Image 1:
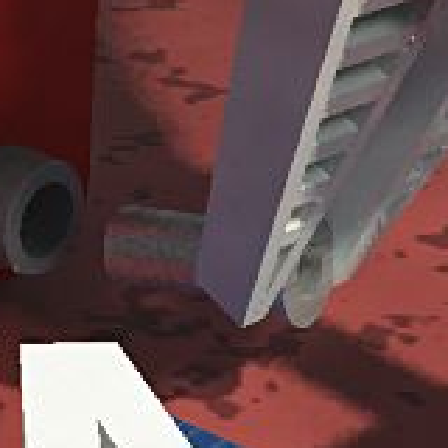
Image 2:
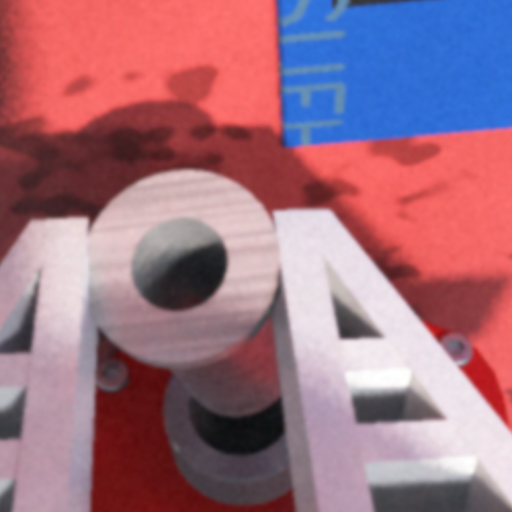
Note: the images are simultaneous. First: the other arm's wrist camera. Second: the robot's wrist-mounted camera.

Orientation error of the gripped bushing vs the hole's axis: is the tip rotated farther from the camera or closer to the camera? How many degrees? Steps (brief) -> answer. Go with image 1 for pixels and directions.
If it were straight, the gripped bushing would be seen about 56° from end-on
It's seen about 58° from end-on
Its rear end leans 58 - 56 = 2° farther from the camera, so its tip points closer to the camera
Answer: Closer, 2°
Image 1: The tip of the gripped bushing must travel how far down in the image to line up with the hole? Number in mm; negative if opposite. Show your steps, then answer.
Tip at [125, 244], hole at [46, 220]
Gap along the axis ≈ 16.0 mm
Pushed straight in, it lands at [46, 213]
Its miss has a component of 5.6 px up in the image
Scale that way ≈ 6.42 px/mm
Offset = 5.6 / 6.42 = 0.9 mm
Answer: 0.9
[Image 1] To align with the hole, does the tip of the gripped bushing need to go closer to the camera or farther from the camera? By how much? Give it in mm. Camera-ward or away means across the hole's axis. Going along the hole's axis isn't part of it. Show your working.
Image 1: tip at [125, 244], hole at [46, 220]
Image 2: tip at [237, 360], hole at [240, 405]
Let g be the gap along the axis, d the offset away from image 1's camera, and s the offset downward in image 1
s ≈ -0.9 mm
In image 1 it looks 12.5 mm out along the axis: 0.81 g + 0.59 d = 12.5
In image 2 it looks 0.2 mm across the axis (right is positive): -0.84 d + 0.54 s = 0.2
Solving: g = 16.0 mm, d = -0.8 mm
Answer: Farther, 0.8 mm
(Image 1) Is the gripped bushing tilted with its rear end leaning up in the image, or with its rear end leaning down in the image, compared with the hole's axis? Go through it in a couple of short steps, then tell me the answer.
Tip at [125, 244]
30 mm back along its center line: [300, 270]
If it were straight, that would be at [286, 307]
The difference has a component of 39.5 px up in the image
At about 7.03 px/mm, that's 39.5 / 7.03 = 5.6 mm
Its rear end leans asin(5.6 / 30) = 11° that way, so its tip points down in the image
Answer: Up
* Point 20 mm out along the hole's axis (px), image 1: [145, 258]
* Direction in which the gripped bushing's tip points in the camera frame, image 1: [-0.82, -0.20, 0.53]
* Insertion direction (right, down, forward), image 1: [-0.76, -0.37, 0.53]
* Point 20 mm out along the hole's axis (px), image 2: [232, 335]
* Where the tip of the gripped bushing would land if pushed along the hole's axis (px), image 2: [243, 414]
